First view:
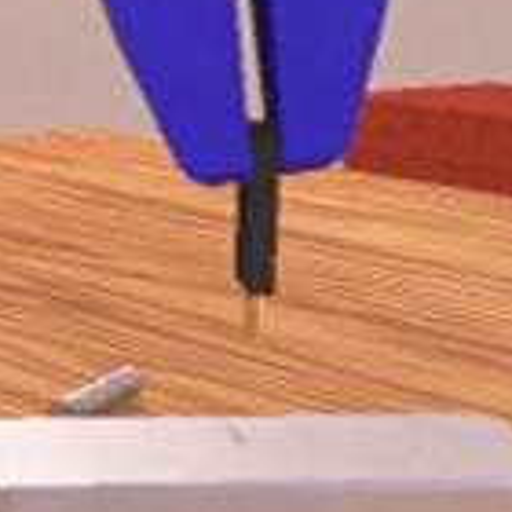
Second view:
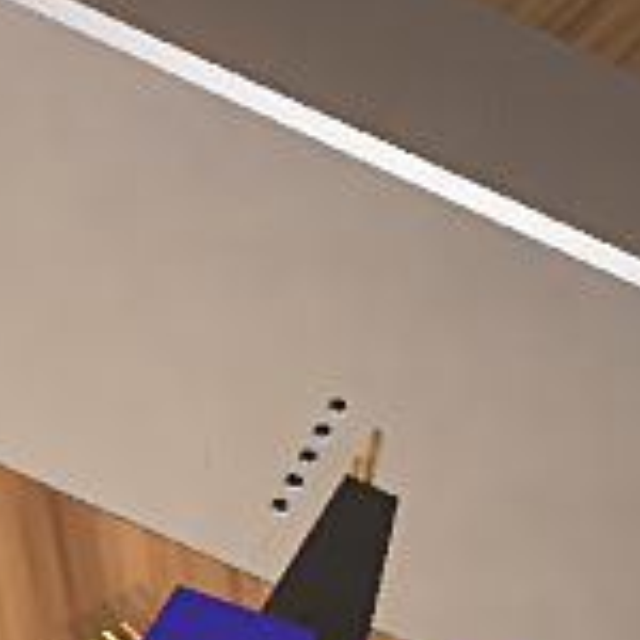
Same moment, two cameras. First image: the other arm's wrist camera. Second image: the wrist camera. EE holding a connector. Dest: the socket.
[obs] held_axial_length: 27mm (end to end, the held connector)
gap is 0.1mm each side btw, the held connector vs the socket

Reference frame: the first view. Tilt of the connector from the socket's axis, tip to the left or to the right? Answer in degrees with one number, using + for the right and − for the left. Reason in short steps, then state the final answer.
Tip at (251, 337)
20 mm back along its center line: (258, 182)
If it were straight, that would be at (257, 182)
The difference has a component of 0.5 px to the right
At about 7.89 px/mm, that's 0.5 / 7.89 = 0.1 mm
Its tail end leans asin(0.1 / 20) = 0° that way
So: 0
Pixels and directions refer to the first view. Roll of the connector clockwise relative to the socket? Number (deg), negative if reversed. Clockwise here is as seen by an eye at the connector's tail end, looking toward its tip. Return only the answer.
+1
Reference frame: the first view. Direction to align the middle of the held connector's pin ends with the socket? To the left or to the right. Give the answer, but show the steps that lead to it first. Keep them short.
Tip at (251, 337), socket at (236, 436)
Gap along the axis ≈ 16.0 mm
Pushed straight in, it lands at (247, 456)
Its miss has a component of 11.7 px to the right
Scale that way ≈ 7.46 px/mm
Offset = 11.7 / 7.46 = 1.6 mm
So: left
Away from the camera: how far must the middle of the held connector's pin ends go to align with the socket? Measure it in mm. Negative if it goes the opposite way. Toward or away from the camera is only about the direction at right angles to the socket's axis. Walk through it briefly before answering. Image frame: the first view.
The first view: tip at (251, 337), socket at (236, 436)
The second view: tip at (341, 490), socket at (308, 457)
Let g be the gap along the axis, d the offset away from the first view's camera, and s the offset to the right in the first view
s ≈ 1.6 mm
In the first view it looks 13.0 mm out along the axis: 0.97 g + 0.24 d = 13.0
In the second view it looks 1.5 mm out along the axis: 0.62 g + 0.73 d - 0.29 s = 1.5
Solving: g = 16.1 mm, d = -11.0 mm
So: +11.0
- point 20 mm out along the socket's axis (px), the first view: (241, 291)
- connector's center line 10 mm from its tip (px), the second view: (317, 591)
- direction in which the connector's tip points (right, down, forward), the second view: [0.21, -0.64, 0.73]
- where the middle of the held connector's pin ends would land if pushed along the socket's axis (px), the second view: (375, 346)
